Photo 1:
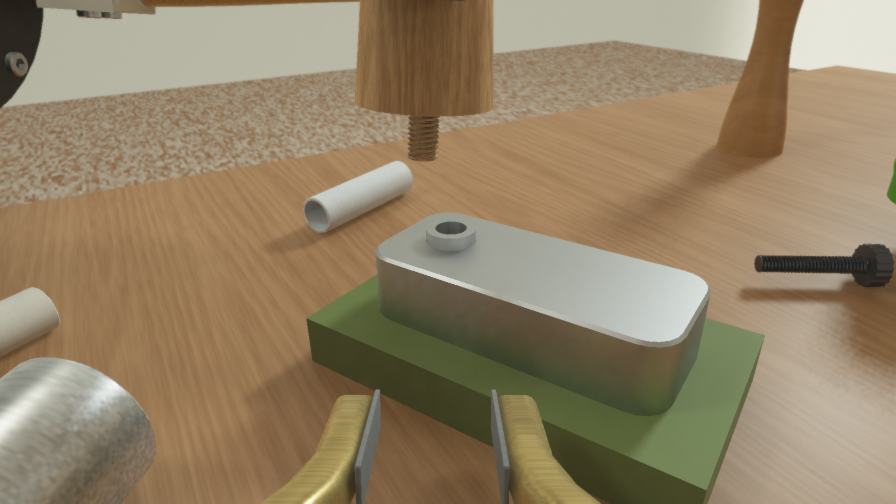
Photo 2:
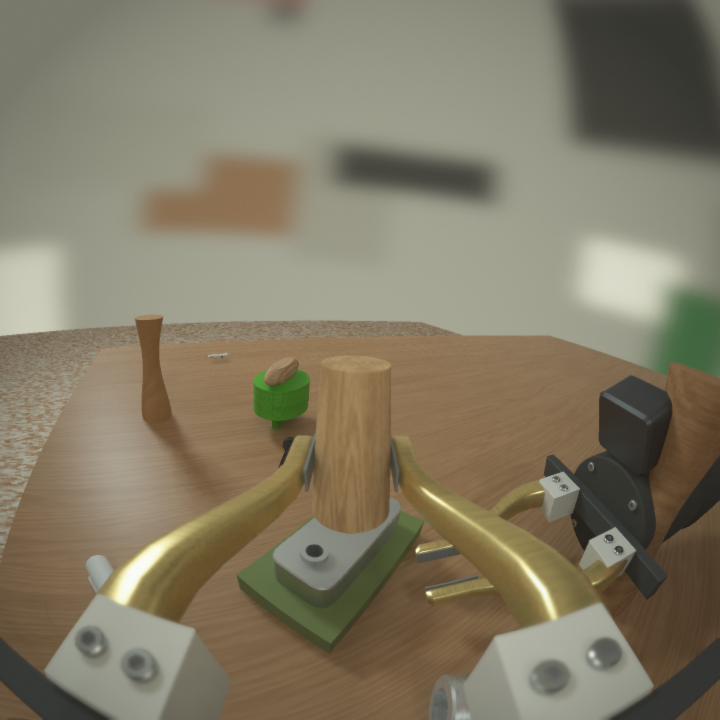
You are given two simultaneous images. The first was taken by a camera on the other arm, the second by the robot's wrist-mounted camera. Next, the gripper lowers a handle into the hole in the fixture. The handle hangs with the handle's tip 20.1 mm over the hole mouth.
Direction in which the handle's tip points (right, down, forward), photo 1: [-0.04, 0.92, 0.39]

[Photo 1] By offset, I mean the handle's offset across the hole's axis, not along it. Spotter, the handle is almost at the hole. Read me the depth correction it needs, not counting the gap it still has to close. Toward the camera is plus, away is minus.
-11.8 mm

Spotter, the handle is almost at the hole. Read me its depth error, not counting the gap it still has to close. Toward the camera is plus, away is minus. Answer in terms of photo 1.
+11.8 mm

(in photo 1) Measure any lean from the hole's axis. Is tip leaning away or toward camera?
toward

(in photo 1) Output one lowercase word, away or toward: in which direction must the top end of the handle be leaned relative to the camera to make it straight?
toward
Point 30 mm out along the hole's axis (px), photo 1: [449, 92]
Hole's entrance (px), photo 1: [451, 227]
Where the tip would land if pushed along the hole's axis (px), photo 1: [426, 252]
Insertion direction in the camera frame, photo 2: [-0.11, 0.95, 0.28]
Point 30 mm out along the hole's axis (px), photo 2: [317, 496]
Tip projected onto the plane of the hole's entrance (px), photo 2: [344, 562]
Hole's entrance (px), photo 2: [314, 550]
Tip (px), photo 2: [349, 528]
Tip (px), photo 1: [422, 157]
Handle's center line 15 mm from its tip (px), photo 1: [425, 76]
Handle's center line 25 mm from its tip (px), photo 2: [352, 470]
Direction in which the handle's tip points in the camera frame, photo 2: [-0.04, 0.97, 0.23]

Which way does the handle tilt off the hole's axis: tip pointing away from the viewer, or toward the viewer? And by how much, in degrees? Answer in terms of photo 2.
Toward, 3°

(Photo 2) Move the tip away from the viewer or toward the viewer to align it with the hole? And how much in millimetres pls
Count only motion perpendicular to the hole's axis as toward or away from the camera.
Away, 4.6 mm
